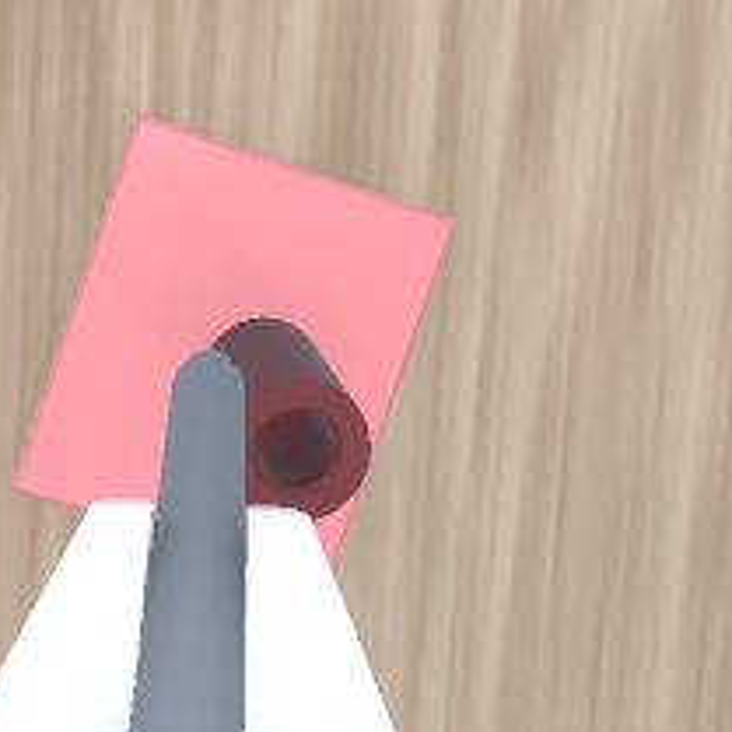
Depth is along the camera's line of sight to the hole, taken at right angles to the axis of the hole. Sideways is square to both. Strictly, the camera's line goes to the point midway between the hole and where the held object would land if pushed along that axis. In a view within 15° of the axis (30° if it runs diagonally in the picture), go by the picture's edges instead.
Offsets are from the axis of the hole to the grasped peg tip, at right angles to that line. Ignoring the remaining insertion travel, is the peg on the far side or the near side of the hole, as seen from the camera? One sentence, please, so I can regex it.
It is on the near side.
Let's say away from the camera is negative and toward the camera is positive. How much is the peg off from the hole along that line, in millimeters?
+11 mm
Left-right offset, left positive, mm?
5 mm
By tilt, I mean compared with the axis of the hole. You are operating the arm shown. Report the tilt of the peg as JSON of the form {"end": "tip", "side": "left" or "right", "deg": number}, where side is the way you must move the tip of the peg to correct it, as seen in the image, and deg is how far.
{"end": "tip", "side": "left", "deg": 9.3}
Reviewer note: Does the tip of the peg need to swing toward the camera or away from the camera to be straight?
The tip needs to swing 7.0° away from the camera.
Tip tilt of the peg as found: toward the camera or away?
As found, the tip is tilted 7.0° toward the camera.
